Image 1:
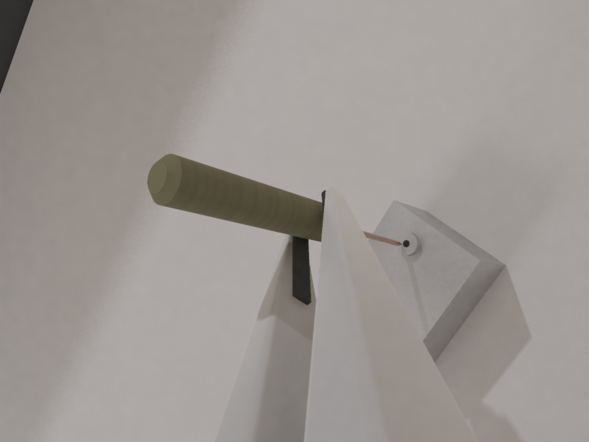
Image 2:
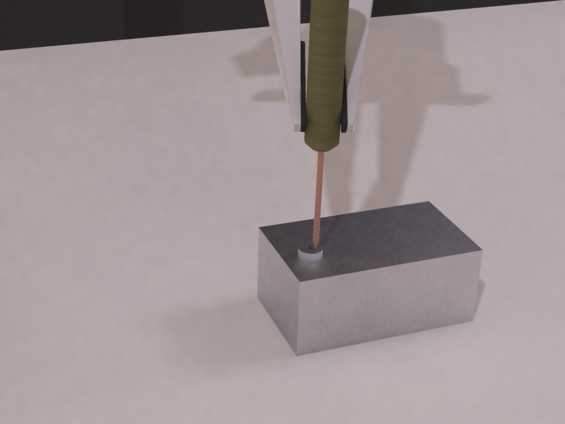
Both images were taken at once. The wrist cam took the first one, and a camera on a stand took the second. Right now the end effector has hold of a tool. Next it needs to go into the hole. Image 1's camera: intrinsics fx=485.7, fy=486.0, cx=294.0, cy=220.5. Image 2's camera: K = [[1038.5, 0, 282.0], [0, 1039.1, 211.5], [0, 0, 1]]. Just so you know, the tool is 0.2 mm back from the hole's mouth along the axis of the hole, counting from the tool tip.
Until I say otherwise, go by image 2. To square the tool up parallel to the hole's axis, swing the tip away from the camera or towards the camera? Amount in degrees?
Towards, 4 degrees
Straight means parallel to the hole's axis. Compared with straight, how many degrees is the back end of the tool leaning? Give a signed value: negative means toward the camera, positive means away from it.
-4°
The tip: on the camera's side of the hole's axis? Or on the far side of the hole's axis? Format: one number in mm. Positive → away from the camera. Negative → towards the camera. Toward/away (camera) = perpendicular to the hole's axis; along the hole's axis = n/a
-0.5
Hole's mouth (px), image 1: (406, 243)
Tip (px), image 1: (401, 244)
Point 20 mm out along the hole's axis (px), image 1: (377, 238)
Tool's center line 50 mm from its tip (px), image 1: (311, 219)
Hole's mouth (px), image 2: (310, 247)
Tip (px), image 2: (315, 248)
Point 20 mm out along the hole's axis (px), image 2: (313, 192)
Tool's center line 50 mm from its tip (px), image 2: (323, 108)
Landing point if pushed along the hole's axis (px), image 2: (315, 248)
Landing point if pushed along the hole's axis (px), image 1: (401, 244)
